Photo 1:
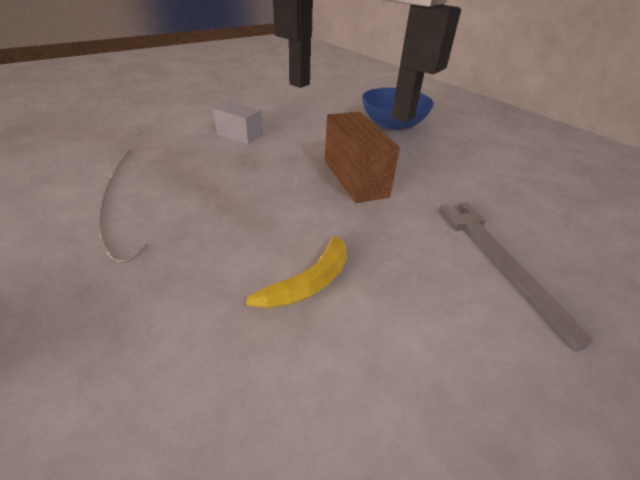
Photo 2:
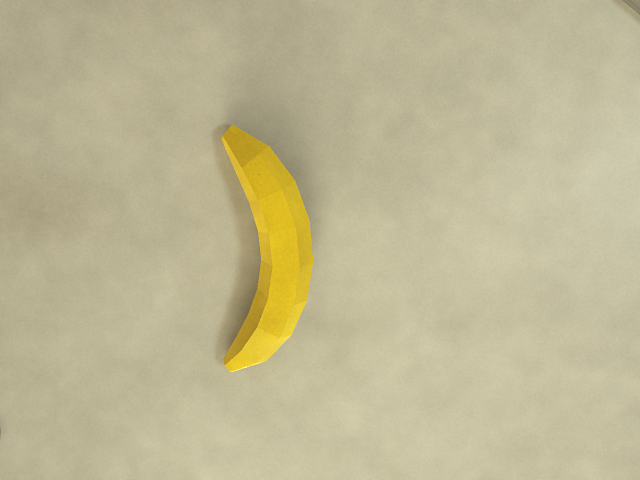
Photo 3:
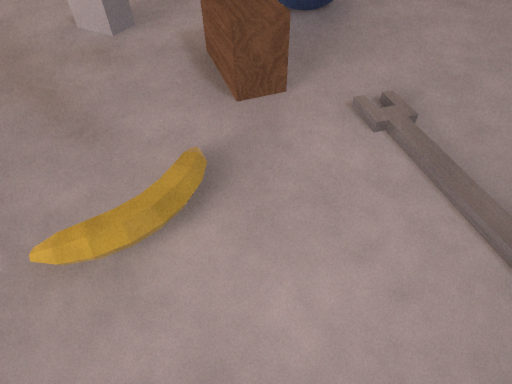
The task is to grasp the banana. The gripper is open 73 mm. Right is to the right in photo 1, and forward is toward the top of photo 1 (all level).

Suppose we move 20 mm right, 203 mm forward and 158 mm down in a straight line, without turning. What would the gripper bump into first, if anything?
The block
